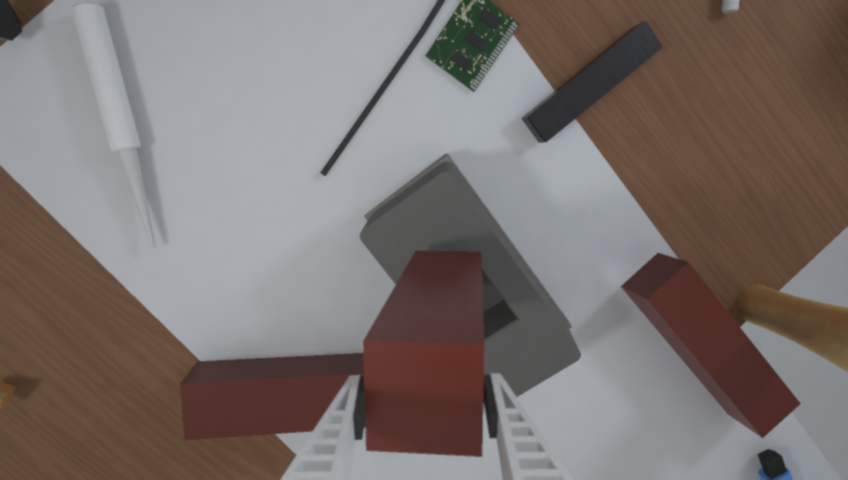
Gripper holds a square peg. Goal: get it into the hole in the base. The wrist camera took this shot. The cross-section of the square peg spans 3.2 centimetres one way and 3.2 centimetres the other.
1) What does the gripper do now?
Tilt the square peg's back end 3 deg right and 6 deg farther from the camera, pivoting on its tip. Turn it 36 deg counterclockwise, as seen from its back end. Shift the square peg 12 mm right and 21 mm farther from the camera. Then push it straight in.

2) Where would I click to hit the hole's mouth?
(472, 312)

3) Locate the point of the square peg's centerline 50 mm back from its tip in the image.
(441, 314)

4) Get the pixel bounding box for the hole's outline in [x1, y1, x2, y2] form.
[427, 269, 517, 352]

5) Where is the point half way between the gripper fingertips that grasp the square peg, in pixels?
(425, 386)

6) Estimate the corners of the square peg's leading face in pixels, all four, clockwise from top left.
(415, 250), (481, 251), (480, 315), (416, 313)

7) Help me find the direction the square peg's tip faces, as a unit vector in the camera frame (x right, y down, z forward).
[0.10, -0.18, 0.98]

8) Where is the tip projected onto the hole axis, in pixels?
(473, 322)

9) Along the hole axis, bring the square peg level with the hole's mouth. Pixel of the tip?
(448, 274)
